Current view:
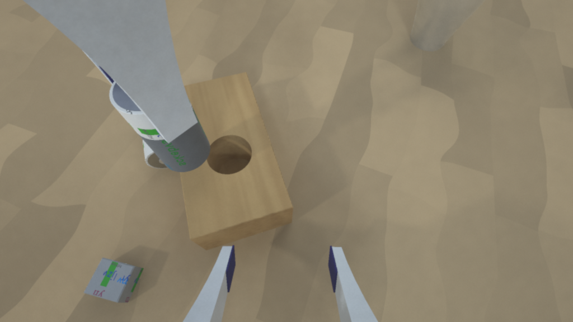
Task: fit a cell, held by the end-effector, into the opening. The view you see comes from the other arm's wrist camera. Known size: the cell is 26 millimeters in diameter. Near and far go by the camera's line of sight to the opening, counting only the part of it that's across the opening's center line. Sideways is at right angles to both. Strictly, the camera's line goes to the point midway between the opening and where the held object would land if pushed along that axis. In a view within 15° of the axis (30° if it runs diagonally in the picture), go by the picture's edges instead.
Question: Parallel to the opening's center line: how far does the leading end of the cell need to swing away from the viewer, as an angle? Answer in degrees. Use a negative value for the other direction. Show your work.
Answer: If it were straight, the cell would be seen about 35° from end-on
It's seen about 35° from end-on
Its rear end leans 35 - 35 = 0°
Answer: 0
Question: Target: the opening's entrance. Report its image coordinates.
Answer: (229, 153)
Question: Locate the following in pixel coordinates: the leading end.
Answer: (186, 151)
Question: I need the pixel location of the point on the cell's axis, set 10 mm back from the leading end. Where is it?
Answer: (180, 141)
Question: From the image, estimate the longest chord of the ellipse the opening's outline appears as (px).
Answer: 46
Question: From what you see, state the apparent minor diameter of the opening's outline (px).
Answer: 38
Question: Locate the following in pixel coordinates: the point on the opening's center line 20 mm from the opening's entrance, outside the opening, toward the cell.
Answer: (222, 136)
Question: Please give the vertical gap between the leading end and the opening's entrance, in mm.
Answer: 19.3
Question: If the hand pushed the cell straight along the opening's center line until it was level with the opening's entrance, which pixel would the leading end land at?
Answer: (196, 166)
